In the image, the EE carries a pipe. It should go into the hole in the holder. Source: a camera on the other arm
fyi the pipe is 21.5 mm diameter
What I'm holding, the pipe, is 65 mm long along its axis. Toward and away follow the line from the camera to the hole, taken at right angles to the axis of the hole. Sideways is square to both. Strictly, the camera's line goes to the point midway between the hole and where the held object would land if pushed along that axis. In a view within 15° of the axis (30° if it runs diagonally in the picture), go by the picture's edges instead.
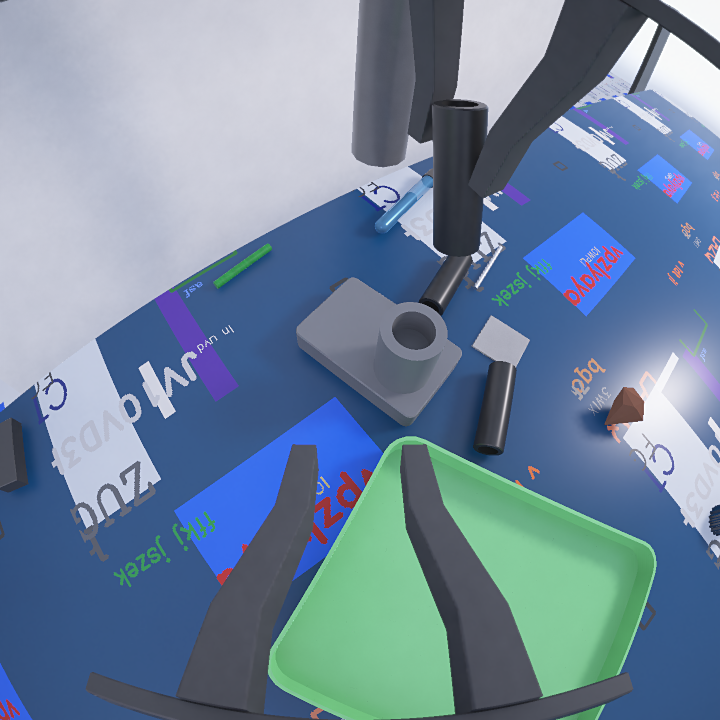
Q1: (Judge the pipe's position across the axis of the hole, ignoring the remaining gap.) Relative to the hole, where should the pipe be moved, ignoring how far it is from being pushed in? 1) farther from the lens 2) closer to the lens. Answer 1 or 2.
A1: 2
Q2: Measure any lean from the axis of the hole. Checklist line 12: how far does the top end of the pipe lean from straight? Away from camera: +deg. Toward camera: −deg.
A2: 12°
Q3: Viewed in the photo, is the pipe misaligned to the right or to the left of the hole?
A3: Right
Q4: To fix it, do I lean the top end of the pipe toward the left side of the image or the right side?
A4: Right side
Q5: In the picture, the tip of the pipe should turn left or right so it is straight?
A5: left
